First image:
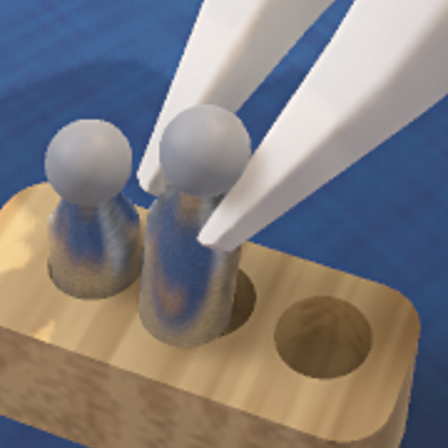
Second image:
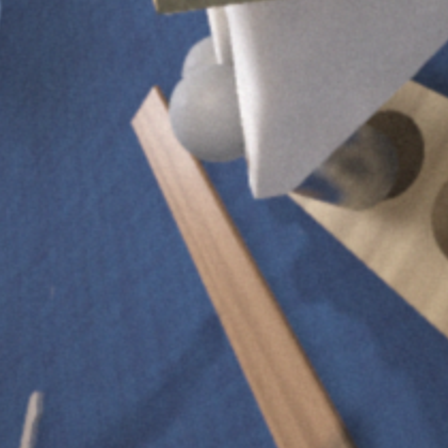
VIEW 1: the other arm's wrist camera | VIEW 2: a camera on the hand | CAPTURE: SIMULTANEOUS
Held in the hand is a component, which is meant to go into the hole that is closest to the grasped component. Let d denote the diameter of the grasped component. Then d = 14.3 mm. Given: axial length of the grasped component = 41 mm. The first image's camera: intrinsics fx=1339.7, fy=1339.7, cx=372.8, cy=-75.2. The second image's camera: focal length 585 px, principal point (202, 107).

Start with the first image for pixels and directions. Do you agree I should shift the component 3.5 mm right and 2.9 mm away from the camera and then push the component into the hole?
No. Swing the component's back end 5° left, pivoting on its leading end. Then make that move, and push it straight in.
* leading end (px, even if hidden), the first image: (185, 311)
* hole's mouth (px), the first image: (207, 298)
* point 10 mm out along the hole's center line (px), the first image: (207, 256)
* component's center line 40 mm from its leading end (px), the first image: (208, 121)
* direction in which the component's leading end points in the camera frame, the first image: [-0.16, 0.81, 0.56]
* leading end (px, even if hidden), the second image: (360, 169)
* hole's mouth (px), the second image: (382, 154)
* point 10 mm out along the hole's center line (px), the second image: (344, 141)
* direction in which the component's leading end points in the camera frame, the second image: [0.71, 0.28, 0.64]
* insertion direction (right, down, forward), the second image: [0.78, 0.25, 0.58]
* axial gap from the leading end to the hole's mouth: 0.8 mm
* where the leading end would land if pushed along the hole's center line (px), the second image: (362, 169)
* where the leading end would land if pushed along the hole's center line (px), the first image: (185, 314)
